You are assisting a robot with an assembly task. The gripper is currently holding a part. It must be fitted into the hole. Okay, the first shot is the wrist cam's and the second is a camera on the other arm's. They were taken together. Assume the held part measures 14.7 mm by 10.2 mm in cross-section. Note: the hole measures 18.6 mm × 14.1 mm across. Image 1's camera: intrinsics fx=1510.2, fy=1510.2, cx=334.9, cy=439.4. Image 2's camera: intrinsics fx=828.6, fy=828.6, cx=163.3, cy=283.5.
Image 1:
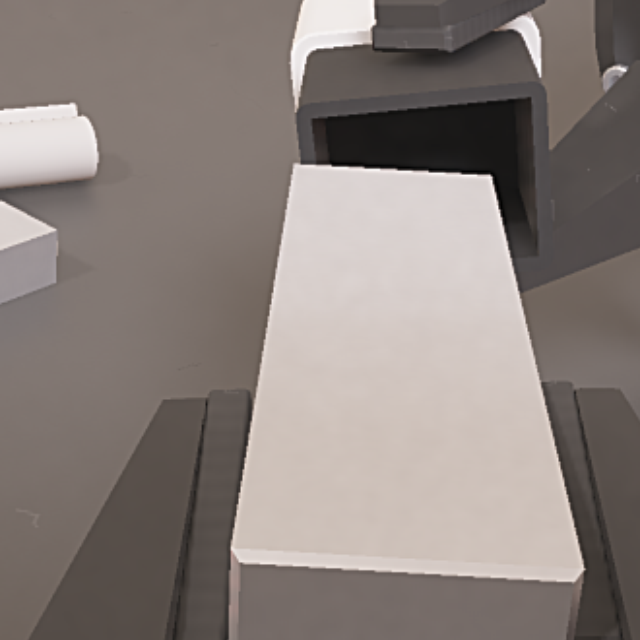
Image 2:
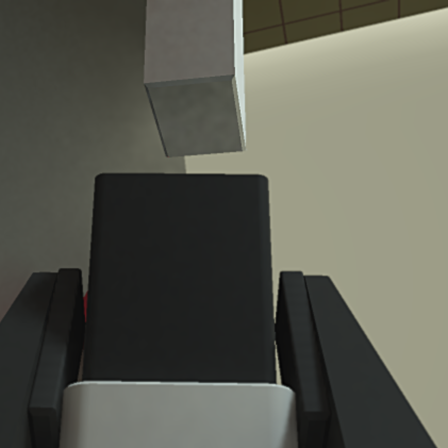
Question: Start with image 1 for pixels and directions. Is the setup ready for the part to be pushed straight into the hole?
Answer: No. Roll the part 9° counterclockwise, as seen from its tail end. Move the part 3.4 mm right and 1.8 mm to the far side. Then guide it straight in.
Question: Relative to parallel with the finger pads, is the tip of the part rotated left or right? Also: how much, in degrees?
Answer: 0°
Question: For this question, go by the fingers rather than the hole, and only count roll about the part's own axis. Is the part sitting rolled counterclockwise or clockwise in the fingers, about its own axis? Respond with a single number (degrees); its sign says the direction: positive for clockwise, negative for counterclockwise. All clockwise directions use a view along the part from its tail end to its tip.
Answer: 5
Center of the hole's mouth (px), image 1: (427, 188)
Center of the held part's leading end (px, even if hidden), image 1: (387, 233)
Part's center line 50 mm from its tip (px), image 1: (396, 583)
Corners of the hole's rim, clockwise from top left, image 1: (310, 118), (531, 97), (538, 256), (328, 275)
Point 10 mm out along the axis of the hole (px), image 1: (431, 226)
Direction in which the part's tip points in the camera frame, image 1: [0.02, -0.45, 0.89]
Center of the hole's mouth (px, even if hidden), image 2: (180, 227)
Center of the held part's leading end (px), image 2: (197, 121)
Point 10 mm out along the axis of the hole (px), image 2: (181, 149)
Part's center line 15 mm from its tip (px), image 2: (198, 24)
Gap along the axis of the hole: 16.3 mm
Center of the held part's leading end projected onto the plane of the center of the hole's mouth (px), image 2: (197, 243)
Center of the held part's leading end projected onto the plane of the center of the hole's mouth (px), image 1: (386, 171)
